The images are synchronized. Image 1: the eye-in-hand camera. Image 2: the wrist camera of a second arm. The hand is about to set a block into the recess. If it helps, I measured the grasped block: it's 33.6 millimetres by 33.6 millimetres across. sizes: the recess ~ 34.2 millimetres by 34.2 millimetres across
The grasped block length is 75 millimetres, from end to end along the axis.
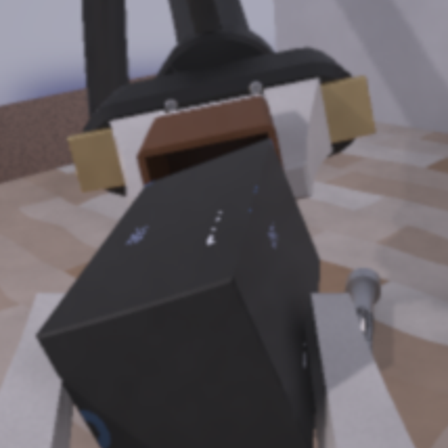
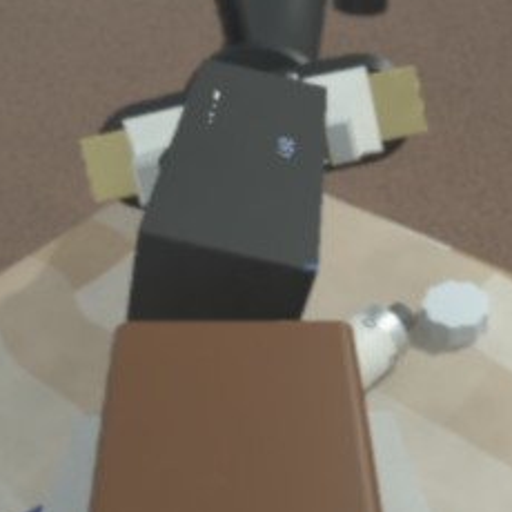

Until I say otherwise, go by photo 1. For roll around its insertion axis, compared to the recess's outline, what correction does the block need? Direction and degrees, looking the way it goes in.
Clockwise 11°
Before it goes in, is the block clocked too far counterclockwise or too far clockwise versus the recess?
counterclockwise
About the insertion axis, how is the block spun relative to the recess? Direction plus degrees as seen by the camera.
CCW 11°
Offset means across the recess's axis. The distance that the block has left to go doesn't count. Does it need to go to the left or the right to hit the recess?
left
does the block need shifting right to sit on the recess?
no
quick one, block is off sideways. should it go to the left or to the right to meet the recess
to the left
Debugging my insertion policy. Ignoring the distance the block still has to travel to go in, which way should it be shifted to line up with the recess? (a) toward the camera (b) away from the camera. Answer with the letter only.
b
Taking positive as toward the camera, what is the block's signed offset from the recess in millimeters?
+1.9 mm
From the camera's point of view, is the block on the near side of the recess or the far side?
The near side.
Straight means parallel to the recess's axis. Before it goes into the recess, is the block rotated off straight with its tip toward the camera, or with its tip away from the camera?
It's rotated with its tip toward the camera.
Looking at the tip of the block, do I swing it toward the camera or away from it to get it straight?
Away
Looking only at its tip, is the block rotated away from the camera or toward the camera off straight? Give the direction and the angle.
Toward the camera, 2°
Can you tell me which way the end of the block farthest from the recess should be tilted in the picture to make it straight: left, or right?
Right
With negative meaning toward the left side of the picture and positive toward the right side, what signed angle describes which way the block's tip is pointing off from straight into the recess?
+7°
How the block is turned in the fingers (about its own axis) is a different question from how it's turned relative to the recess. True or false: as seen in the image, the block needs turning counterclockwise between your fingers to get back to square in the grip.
False
